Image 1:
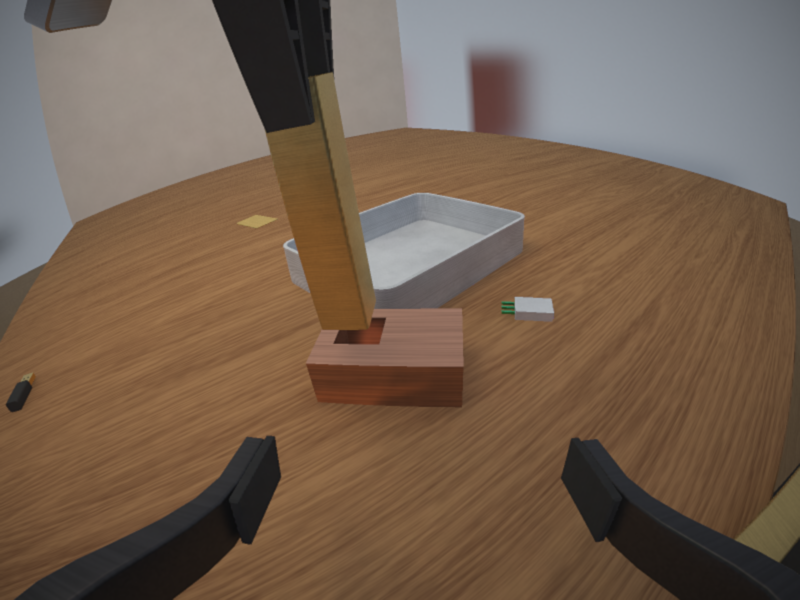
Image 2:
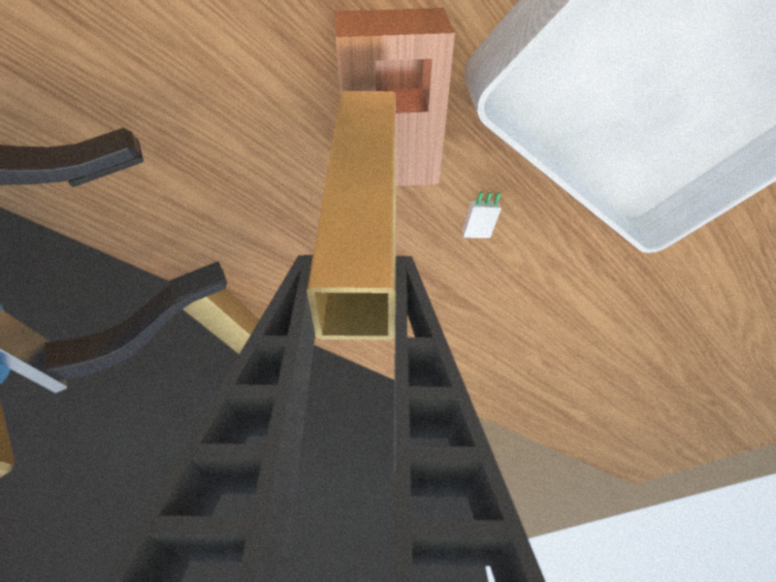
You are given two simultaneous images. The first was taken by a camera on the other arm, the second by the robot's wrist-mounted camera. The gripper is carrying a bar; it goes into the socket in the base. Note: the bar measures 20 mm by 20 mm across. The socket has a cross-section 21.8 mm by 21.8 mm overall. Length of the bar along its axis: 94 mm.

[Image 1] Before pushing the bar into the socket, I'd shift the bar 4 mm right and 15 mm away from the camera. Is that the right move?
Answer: No. Swing the bar's rear end 3° right and 5° away from the camera, pivoting on its leading end. Then make that move, and push it straight in.

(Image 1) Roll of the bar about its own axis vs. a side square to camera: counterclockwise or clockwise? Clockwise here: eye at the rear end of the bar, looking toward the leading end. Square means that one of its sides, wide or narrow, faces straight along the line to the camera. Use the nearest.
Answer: Clockwise
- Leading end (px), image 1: (349, 314)
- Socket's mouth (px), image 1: (360, 330)
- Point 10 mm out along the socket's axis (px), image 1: (357, 312)
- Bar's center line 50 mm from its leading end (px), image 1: (322, 202)
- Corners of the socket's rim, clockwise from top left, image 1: (344, 317), (386, 317), (379, 344), (333, 343)
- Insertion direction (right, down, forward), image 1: [0.09, 0.85, 0.52]
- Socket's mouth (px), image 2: (403, 87)
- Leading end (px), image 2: (368, 117)
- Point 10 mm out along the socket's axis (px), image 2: (405, 100)
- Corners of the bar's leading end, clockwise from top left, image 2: (339, 91), (396, 91), (395, 142), (343, 141)
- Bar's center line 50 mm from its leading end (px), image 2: (362, 201)
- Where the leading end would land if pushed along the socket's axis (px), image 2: (365, 92)
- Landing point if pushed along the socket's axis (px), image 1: (356, 350)

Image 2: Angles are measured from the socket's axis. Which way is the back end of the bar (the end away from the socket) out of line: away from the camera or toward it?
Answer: Toward it

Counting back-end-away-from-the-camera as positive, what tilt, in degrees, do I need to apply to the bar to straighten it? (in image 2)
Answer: 2 degrees
